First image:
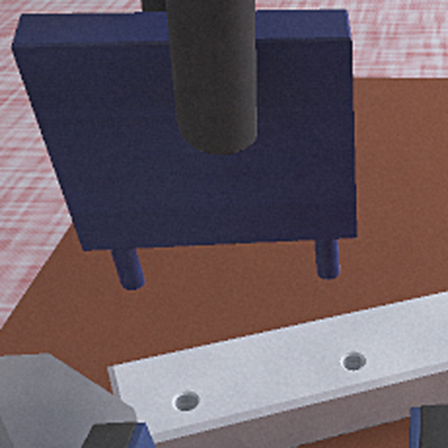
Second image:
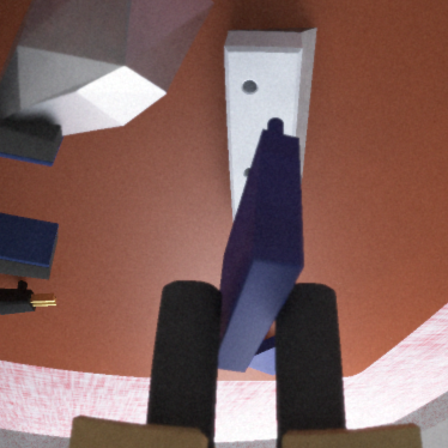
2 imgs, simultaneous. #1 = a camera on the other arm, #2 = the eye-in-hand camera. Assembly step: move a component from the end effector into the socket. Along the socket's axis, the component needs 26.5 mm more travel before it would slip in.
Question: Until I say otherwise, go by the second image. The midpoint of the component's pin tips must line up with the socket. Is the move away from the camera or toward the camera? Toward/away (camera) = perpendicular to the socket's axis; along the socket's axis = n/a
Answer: Away

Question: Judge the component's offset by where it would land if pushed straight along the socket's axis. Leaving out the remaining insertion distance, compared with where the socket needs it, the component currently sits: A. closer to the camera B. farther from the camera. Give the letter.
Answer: A

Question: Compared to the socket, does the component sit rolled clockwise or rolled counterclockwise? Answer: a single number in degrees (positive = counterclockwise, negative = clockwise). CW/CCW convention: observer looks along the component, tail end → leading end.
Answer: -14.1

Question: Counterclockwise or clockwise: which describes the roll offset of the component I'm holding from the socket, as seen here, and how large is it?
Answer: Clockwise, 14.1°.

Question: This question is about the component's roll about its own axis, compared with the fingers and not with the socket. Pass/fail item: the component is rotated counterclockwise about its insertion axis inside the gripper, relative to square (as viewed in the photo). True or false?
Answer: False

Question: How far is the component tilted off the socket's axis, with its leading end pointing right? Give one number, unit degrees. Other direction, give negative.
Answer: 1.2

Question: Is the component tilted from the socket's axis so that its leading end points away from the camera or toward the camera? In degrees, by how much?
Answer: 1.4 deg away

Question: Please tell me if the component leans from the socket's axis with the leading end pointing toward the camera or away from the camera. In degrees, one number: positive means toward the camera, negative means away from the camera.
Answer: -1.4

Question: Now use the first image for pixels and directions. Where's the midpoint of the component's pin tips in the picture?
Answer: (232, 279)

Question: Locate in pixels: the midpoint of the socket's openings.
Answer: (271, 380)

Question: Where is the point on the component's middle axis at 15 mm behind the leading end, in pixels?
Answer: (220, 216)

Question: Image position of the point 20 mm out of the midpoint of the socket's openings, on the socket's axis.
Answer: (263, 312)

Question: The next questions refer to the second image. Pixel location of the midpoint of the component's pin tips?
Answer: (258, 174)

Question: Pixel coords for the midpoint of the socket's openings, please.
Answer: (249, 133)

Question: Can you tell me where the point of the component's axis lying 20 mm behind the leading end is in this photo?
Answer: (254, 225)

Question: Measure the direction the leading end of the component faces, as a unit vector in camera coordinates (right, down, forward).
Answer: [-0.02, -0.69, 0.72]

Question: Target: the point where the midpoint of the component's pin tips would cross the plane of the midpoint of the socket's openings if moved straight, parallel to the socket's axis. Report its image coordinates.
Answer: (261, 122)

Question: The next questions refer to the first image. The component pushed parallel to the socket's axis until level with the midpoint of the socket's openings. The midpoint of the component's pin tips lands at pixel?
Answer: (246, 372)
